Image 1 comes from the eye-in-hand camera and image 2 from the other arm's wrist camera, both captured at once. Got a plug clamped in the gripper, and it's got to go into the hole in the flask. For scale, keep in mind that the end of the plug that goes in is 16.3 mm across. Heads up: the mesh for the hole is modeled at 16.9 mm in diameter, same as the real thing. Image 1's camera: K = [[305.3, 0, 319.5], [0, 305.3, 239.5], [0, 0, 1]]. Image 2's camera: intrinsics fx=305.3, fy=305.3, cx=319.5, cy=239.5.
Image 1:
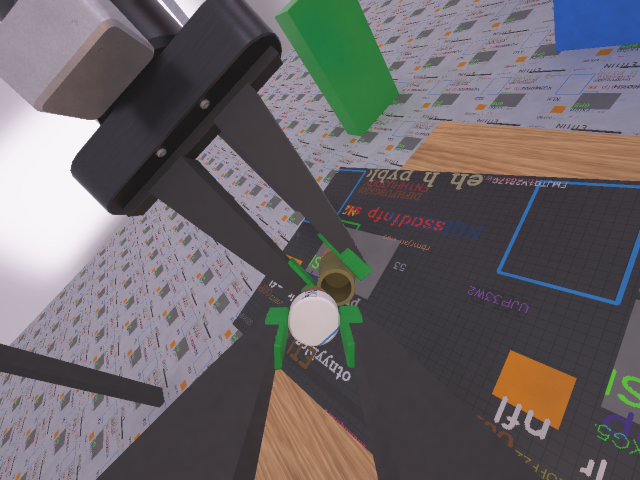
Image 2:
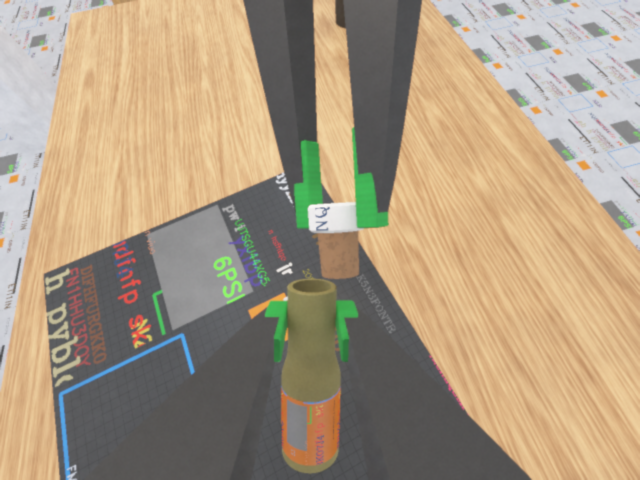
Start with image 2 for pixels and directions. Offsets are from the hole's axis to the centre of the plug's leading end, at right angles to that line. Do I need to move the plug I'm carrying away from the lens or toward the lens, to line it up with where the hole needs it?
I need to move it away from the lens.
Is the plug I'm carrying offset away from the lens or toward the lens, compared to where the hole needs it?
It's offset toward the lens.
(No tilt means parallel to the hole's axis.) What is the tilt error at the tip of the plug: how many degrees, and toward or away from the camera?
4° toward the camera
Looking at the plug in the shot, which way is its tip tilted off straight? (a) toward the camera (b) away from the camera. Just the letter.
a
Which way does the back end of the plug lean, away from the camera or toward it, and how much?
Away from the camera, 4 degrees.
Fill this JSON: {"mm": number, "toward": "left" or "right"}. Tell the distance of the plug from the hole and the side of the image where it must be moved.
{"mm": 11.8, "toward": "left"}
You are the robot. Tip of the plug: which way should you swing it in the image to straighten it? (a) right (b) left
b
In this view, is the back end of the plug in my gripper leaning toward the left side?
Yes
